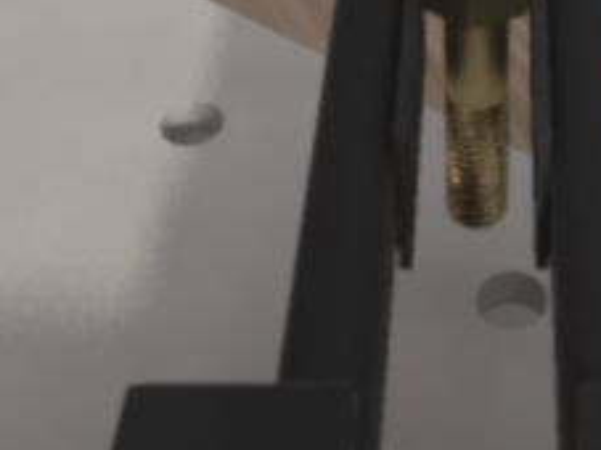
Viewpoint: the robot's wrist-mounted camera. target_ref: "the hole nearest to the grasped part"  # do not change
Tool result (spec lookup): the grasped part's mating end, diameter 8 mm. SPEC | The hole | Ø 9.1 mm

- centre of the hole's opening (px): (511, 299)
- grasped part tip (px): (477, 207)
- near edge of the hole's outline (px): (512, 329)
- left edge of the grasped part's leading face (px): (447, 207)
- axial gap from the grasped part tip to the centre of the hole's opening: 8.0 mm
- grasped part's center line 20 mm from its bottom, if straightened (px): (476, 86)
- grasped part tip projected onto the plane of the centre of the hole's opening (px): (477, 252)
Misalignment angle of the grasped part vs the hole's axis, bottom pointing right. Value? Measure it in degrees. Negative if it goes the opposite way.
0
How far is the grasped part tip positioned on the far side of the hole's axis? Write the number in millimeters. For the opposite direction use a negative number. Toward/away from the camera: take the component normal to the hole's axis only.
7.6
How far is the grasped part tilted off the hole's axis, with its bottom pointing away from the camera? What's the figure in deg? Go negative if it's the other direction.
1
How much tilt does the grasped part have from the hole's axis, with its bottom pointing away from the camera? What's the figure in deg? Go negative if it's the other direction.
1
